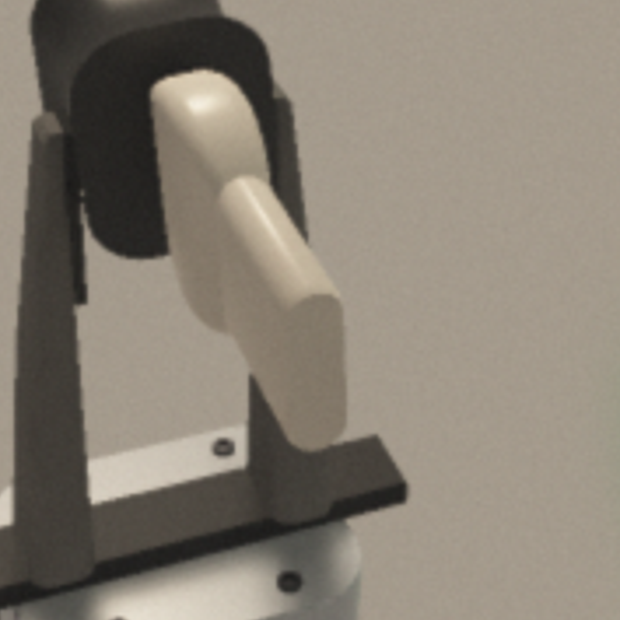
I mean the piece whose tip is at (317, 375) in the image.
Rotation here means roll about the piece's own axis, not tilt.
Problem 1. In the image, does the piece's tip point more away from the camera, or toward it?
Toward

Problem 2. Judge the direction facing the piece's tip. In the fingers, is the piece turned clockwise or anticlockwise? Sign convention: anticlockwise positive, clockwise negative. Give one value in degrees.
4

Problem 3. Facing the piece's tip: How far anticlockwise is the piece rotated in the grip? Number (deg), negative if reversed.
4

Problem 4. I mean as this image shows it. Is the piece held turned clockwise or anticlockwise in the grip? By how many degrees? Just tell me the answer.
4° anticlockwise

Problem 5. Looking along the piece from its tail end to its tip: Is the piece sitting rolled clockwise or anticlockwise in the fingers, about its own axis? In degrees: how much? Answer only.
4° clockwise
